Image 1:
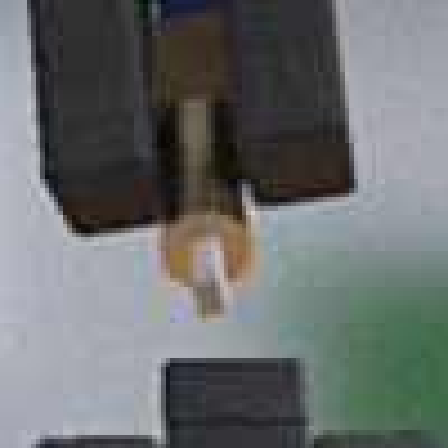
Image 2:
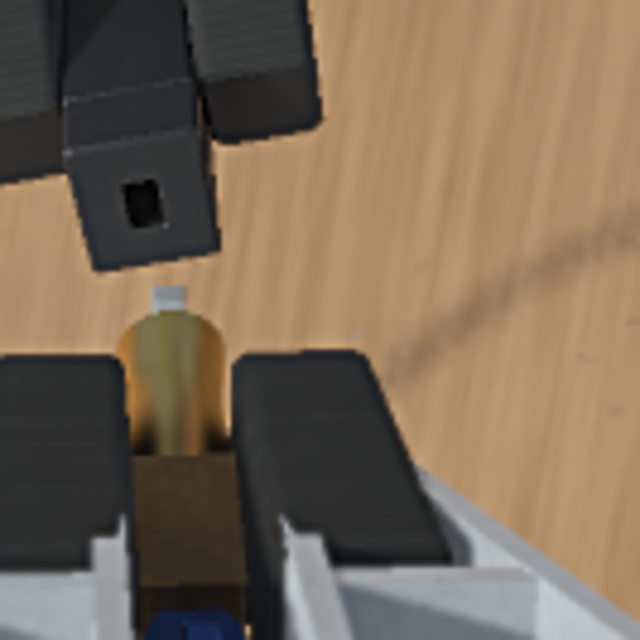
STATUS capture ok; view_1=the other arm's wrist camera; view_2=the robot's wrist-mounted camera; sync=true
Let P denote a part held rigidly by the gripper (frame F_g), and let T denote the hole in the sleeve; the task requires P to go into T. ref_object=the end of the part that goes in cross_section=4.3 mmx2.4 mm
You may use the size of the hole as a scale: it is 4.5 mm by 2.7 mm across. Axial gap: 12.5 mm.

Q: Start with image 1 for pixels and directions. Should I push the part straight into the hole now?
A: No. Turn the part 11 deg counterclockwise, as seen from its rear end. Move the part 1.4 mm right. Then slide it straight in.

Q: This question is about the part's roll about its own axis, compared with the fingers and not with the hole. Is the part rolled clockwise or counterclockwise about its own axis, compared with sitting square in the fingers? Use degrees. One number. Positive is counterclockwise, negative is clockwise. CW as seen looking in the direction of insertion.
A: 0

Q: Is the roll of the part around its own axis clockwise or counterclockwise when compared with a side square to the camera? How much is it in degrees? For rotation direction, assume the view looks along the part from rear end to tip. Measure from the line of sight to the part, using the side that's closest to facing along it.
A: Can't tell exactly from this view: somewhere between 23 deg clockwise and 7 deg counterclockwise. A closer look or another angle would help.
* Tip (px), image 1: (208, 298)
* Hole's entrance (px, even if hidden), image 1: (231, 410)
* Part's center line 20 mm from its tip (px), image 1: (200, 140)
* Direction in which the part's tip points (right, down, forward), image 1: [0.01, 0.79, -0.61]
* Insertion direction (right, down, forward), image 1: [0.00, 0.79, -0.61]
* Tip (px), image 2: (167, 306)
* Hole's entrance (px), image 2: (144, 206)
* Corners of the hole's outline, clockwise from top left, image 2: (122, 186), (155, 180), (165, 225), (132, 231)
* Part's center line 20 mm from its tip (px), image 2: (180, 500)
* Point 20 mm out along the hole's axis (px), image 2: (152, 377)
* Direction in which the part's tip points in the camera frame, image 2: [-0.02, -0.73, 0.69]
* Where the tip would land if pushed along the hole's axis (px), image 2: (161, 203)
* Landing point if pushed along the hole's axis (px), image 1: (213, 410)
